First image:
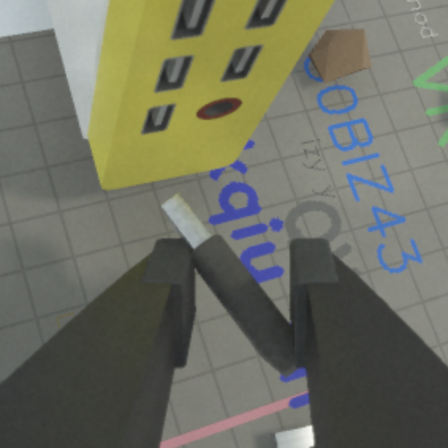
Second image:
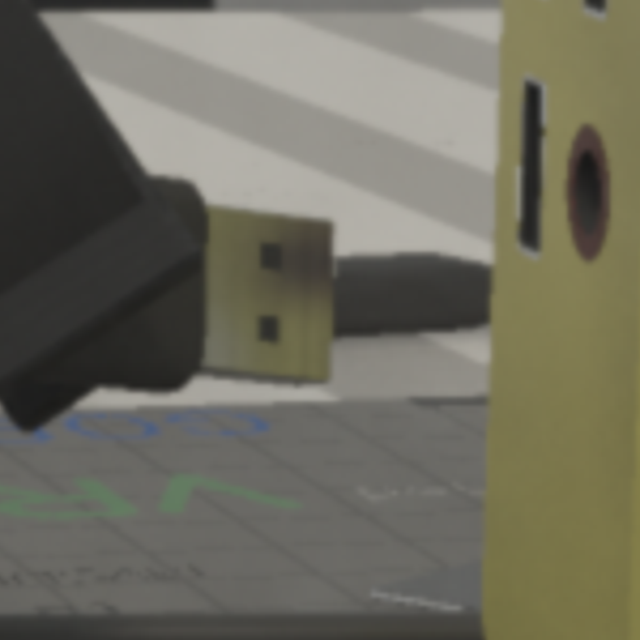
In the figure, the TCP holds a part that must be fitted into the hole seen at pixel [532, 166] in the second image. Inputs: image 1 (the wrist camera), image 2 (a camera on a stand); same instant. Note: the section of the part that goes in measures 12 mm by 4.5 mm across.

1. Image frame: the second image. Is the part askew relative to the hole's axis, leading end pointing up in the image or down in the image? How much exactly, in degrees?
down, 6.7°
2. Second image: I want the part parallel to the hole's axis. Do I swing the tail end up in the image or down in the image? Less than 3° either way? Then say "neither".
down
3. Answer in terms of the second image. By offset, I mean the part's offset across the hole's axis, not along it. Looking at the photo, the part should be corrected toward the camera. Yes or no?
Yes
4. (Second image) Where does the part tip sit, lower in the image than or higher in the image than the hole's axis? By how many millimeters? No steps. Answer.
lower, 9.9 mm
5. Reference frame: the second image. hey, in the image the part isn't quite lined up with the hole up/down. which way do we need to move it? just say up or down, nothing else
up
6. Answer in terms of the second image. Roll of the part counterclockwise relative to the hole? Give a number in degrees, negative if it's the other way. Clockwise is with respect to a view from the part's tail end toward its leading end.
16.2
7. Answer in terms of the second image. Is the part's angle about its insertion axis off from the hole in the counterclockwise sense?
Yes.
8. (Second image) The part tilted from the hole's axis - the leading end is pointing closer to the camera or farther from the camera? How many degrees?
farther, 19.4°
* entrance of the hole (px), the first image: (157, 119)
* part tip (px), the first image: (173, 207)
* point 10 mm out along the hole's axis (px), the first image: (171, 164)
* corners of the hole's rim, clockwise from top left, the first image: (150, 108), (174, 104), (164, 129), (142, 133)
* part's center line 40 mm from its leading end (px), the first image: (290, 360)
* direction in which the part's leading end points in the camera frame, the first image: [-0.60, -0.75, 0.28]
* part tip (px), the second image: (317, 303)
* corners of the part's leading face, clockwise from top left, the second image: (300, 225), (337, 219), (333, 382), (297, 388)
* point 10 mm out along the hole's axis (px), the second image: (400, 167)
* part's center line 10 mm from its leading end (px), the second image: (201, 290)
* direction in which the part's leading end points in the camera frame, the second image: [0.71, 0.09, 0.70]
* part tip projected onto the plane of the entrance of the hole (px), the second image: (529, 300)
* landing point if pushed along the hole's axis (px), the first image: (153, 138)
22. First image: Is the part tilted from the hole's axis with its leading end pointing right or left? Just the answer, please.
left
